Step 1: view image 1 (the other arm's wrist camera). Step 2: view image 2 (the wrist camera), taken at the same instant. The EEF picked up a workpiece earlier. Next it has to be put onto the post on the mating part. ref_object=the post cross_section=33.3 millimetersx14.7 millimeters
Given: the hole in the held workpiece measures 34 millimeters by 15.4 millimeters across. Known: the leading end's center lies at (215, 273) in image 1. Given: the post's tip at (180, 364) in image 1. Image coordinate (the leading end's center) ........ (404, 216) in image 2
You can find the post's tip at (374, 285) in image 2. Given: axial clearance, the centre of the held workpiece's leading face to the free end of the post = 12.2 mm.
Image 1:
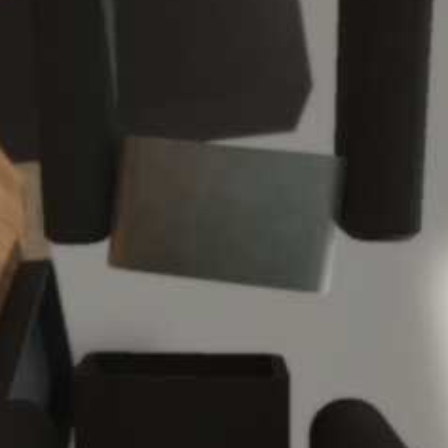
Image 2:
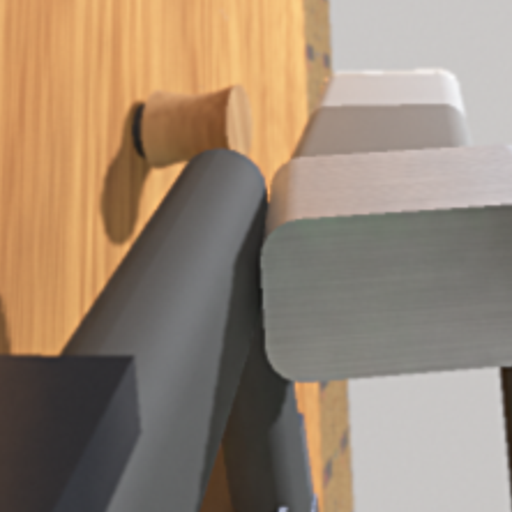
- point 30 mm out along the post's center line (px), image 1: (177, 175)
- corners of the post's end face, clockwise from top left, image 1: (87, 351), (282, 353), (292, 379), (68, 375)
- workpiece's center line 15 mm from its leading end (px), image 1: (225, 191)
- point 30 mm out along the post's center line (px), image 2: (363, 402)
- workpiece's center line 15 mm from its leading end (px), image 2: (418, 262)
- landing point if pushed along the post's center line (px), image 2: (404, 185)
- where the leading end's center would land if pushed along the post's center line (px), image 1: (215, 339)
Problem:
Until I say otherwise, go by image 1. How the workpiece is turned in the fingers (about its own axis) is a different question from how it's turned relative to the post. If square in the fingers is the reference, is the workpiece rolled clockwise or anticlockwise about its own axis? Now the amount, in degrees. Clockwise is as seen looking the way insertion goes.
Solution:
1.0 degrees anticlockwise
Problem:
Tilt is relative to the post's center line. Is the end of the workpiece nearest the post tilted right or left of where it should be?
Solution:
left
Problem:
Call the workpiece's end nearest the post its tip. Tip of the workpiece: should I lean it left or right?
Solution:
Right.
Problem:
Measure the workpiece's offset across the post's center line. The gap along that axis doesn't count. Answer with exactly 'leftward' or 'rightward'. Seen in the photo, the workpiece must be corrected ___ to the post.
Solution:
leftward
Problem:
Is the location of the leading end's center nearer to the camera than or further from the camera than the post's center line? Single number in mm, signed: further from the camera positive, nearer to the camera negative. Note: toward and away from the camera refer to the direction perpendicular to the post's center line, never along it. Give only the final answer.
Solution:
17
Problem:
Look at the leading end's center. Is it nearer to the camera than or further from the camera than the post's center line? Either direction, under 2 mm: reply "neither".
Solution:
further
